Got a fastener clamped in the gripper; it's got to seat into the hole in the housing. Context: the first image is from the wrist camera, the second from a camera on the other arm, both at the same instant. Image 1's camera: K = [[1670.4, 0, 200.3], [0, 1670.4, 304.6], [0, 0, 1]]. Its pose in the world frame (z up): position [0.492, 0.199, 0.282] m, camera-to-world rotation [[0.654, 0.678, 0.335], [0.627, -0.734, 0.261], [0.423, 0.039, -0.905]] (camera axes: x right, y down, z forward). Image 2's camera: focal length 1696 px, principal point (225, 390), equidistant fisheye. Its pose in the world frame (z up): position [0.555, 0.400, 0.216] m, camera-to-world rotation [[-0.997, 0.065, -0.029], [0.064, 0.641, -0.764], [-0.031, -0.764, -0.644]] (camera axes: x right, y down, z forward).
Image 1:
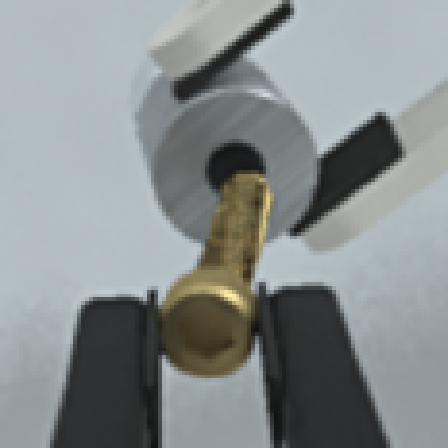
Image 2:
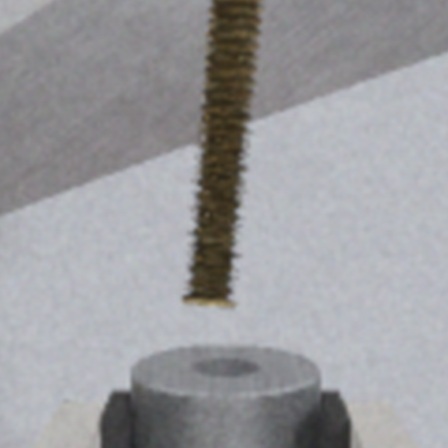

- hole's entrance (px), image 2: (225, 367)
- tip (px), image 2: (208, 305)
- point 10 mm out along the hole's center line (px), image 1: (245, 190)
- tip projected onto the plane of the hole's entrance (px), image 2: (208, 366)
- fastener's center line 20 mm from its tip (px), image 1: (231, 252)
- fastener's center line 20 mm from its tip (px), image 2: (226, 111)
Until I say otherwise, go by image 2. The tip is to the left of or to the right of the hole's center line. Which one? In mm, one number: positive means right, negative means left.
-1.8
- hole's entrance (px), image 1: (235, 171)
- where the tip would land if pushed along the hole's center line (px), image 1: (242, 184)
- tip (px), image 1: (248, 197)
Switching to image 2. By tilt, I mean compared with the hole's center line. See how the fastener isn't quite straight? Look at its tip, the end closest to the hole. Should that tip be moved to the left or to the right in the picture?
Right
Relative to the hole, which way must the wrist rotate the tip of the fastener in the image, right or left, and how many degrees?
Right, 5 degrees
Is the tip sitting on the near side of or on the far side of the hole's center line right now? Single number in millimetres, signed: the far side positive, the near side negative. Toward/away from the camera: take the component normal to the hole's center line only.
0.4
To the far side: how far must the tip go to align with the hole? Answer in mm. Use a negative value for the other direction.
-0.4
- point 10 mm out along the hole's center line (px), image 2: (225, 272)
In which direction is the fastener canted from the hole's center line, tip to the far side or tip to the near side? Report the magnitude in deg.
12° to the near side
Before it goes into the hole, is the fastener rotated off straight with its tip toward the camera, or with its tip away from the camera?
It's rotated with its tip toward the camera.
